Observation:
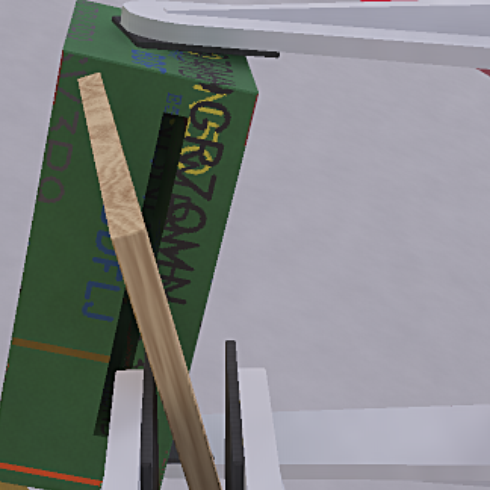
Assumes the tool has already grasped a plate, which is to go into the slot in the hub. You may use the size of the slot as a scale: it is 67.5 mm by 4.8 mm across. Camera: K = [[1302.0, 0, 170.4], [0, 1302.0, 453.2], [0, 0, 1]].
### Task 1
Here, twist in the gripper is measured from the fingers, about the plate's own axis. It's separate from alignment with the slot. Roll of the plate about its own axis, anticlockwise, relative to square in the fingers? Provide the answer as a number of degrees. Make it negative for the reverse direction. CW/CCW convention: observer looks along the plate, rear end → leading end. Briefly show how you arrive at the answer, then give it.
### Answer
Across its leading end, its midline runs from [130, 253] to [151, 247]
Square in the fingers, that would run from [130, 251] to [151, 250]
So it's rolled about 14° anticlockwise
Answer: 14

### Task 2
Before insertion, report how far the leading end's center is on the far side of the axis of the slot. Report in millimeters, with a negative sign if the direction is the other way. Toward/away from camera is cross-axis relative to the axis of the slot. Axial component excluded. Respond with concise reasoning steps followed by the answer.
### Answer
Leading end at [141, 250], slot at [138, 285]
Gap along the axis ≈ 7.5 mm
Pushed straight in, it lands at [141, 237]
Its miss has a component of 48.2 px nearer to the camera
Scale that way ≈ 4.96 px/mm
Offset = 48.2 / 4.96 = 9.7 mm
Answer: -9.7

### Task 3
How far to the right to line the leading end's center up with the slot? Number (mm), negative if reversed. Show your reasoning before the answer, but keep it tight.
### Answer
Leading end at [141, 250], slot at [138, 285]
Gap along the axis ≈ 7.5 mm
Pushed straight in, it lands at [141, 237]
Its miss has a component of 2.7 px to the right
Scale that way ≈ 5.2 px/mm
Offset = 2.7 / 5.2 = 0.5 mm
Answer: -0.5

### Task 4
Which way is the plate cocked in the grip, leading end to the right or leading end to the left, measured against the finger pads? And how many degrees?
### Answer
Left, 7 degrees

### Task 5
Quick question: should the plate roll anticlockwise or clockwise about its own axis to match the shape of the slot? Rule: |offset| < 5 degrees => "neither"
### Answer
Clockwise

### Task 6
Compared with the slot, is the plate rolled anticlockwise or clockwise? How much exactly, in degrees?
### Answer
Anticlockwise, 28 degrees

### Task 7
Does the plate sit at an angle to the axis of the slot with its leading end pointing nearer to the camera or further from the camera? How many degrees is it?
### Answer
Nearer, 1 degree

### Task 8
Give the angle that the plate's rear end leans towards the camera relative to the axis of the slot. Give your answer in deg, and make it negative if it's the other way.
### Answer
-1
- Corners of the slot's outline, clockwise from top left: [163, 112], [188, 117], [116, 439], [93, 435]
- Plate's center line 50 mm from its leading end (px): [170, 361]
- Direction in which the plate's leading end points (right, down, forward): [-0.11, -0.47, 0.87]
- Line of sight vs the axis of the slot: 20 degrees
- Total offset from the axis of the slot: 9.7 mm
